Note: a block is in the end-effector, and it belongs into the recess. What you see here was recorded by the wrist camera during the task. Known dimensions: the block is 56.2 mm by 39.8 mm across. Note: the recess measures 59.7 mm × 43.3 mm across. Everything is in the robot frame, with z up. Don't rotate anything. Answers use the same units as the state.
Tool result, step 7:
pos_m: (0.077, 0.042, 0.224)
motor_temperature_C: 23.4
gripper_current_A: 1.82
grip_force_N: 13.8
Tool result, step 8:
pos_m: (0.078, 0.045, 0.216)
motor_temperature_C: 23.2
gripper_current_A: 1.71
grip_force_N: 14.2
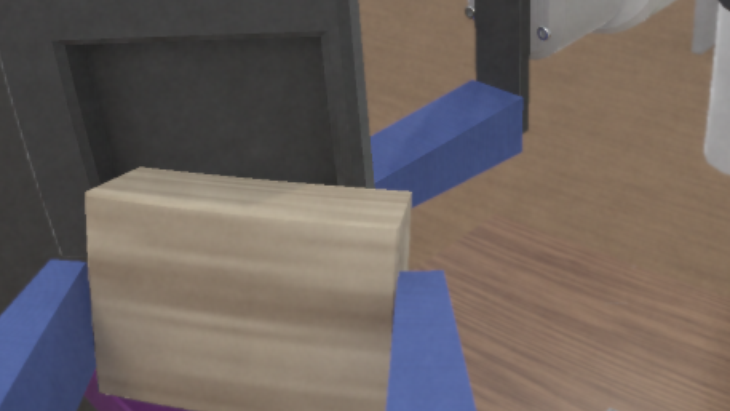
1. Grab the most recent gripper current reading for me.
1.71 A

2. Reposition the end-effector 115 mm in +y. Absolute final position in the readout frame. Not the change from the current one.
(0.078, 0.160, 0.216)

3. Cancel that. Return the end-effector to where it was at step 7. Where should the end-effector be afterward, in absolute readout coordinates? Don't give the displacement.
(0.077, 0.042, 0.224)
